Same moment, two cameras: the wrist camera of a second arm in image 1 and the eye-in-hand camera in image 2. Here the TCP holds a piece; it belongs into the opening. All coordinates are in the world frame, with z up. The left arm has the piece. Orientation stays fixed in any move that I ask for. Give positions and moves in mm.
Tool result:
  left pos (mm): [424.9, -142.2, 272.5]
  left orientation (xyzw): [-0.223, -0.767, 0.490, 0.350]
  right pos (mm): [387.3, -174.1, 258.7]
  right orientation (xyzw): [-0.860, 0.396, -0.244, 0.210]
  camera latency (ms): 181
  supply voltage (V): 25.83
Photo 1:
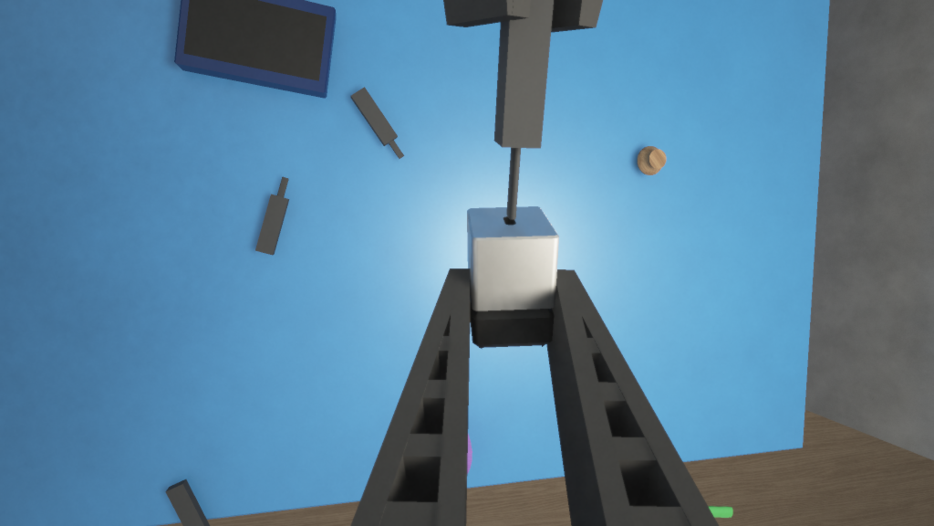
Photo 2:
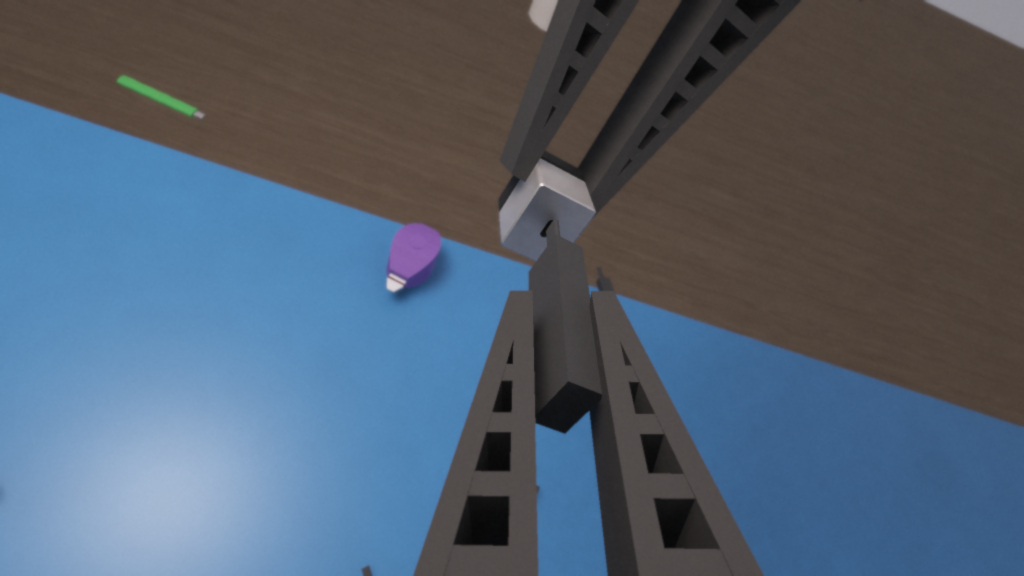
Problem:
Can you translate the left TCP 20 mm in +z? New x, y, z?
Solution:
[424.9, -142.2, 292.5]
